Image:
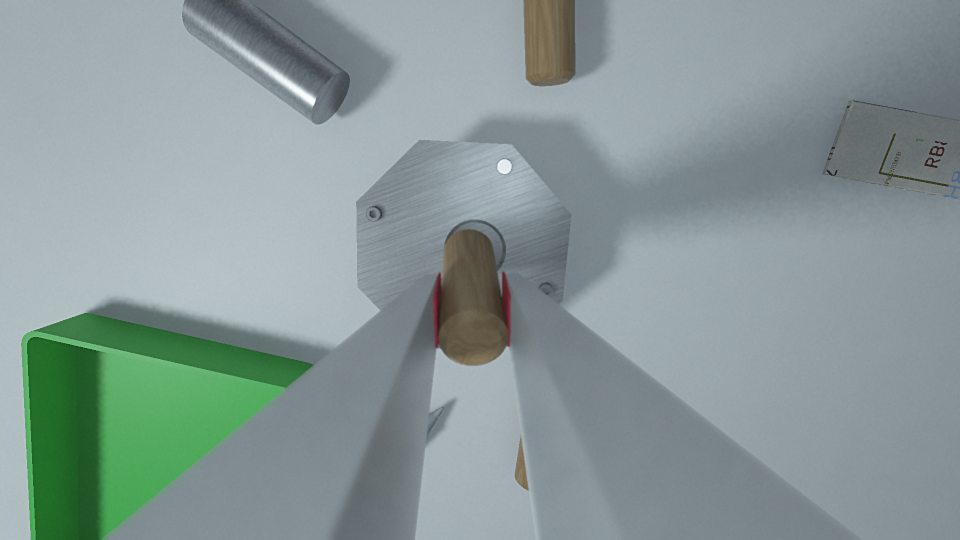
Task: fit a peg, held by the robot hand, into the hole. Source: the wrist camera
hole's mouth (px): (474, 250)
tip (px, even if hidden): (468, 249)
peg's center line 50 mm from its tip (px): (473, 331)
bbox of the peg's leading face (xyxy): [449, 232, 487, 266]
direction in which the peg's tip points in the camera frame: [-0.05, -0.47, 0.88]

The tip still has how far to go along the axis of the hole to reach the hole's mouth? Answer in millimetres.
Unclear when looking along the axis: roughly 0 to 8 mm. A look from the side would settle it.
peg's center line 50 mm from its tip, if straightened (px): (450, 286)
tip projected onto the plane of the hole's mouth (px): (469, 248)

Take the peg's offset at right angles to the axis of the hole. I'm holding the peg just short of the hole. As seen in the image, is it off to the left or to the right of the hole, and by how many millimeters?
To the left, 2 mm

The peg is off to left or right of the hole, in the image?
Left

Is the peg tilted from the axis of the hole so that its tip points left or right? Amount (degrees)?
left, 6 deg

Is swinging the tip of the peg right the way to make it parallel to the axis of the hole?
yes

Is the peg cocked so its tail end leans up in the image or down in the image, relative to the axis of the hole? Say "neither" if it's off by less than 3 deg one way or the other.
down
